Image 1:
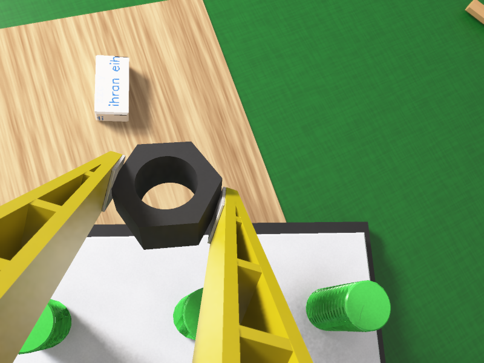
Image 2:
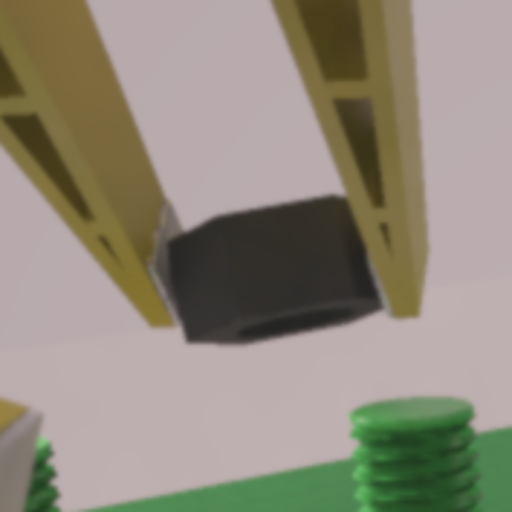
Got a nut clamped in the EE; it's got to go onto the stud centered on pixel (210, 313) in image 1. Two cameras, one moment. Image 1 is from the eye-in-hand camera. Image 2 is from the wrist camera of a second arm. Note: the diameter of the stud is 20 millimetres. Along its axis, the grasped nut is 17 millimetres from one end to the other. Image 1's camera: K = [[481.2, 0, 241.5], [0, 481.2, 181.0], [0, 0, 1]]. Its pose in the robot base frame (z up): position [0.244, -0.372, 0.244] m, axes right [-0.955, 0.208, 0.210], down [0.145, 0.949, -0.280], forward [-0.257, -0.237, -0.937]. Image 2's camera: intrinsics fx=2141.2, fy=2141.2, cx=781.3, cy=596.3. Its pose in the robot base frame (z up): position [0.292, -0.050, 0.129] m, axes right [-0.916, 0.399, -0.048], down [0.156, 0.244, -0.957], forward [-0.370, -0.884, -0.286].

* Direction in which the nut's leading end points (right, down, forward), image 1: [-0.07, 0.53, 0.84]
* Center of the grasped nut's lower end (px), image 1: [169, 207]

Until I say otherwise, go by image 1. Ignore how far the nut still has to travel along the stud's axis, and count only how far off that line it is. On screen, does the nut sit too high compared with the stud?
Yes
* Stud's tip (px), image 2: [411, 407]

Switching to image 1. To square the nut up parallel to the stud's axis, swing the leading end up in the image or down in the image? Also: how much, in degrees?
Up, 16°

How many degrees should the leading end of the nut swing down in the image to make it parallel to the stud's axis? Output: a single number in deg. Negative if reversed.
-16
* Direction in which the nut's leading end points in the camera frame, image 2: [0.22, 0.97, 0.04]
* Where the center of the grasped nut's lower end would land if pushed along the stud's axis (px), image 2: [303, 375]
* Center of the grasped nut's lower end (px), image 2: [297, 322]

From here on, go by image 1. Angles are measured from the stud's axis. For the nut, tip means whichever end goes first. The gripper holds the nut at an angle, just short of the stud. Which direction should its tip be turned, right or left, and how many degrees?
Left, 7 degrees

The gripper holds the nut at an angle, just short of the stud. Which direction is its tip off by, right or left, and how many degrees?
Right, 7 degrees
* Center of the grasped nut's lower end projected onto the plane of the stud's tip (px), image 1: [167, 212]
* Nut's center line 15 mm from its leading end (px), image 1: [166, 185]
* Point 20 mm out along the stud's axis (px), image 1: [219, 312]

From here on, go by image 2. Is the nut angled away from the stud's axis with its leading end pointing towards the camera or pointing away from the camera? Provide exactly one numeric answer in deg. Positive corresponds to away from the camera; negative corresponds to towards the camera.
-16

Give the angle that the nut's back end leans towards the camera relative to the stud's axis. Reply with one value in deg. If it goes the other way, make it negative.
-16

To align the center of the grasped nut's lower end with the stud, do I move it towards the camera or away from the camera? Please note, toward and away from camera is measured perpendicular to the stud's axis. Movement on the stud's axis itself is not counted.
Towards

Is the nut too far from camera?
Yes
